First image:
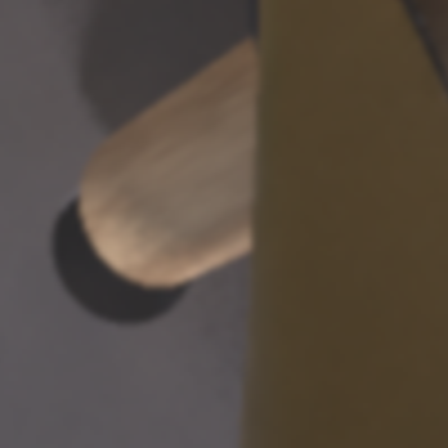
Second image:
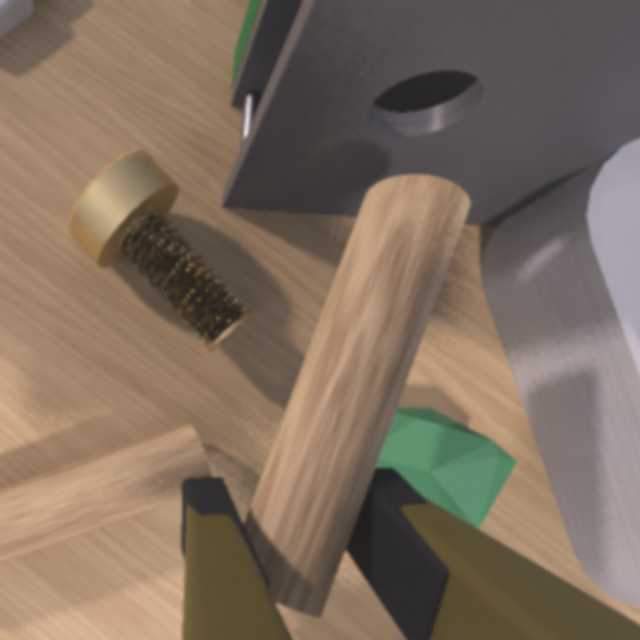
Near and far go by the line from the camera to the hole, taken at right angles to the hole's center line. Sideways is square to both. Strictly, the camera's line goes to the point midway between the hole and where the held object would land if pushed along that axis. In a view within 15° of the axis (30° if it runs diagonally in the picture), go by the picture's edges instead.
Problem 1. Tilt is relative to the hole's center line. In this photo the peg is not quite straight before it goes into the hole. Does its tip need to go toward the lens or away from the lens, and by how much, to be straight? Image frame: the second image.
Toward the lens, 8°
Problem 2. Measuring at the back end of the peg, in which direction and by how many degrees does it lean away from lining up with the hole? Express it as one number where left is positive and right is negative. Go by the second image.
+13°
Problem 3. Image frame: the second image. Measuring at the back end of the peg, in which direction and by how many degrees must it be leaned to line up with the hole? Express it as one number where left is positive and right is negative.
-13°
